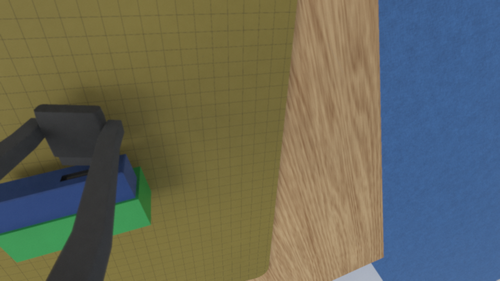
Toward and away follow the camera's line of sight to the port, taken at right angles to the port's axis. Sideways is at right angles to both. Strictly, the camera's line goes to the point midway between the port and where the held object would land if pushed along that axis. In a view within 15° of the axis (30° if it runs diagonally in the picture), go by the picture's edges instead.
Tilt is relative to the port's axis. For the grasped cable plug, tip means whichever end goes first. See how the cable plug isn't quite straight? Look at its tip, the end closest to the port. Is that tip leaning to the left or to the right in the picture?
Left
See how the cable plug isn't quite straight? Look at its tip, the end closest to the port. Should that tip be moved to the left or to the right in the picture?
Right
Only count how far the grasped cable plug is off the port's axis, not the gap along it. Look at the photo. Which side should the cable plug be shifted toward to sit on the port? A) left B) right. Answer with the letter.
A
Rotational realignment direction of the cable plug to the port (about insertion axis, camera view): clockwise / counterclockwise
counterclockwise
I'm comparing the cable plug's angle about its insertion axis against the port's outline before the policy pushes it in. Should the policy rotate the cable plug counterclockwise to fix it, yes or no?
Yes.
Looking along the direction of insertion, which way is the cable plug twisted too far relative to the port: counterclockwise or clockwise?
clockwise
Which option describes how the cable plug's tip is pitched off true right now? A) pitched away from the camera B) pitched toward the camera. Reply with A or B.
A
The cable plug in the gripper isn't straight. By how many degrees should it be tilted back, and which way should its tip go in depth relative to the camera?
8°, tip toward the camera
